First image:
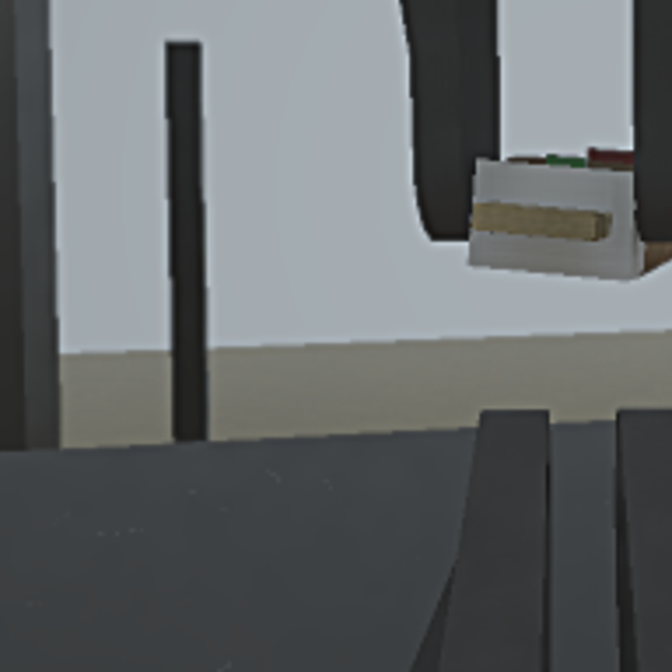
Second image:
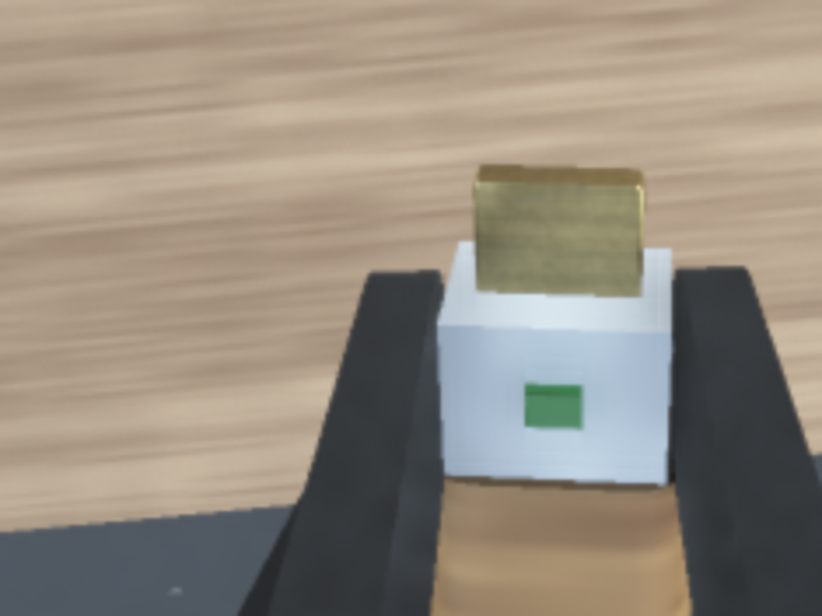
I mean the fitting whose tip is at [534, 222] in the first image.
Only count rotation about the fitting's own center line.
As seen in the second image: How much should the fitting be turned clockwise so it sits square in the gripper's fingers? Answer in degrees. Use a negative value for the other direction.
-5

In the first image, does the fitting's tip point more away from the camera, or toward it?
toward
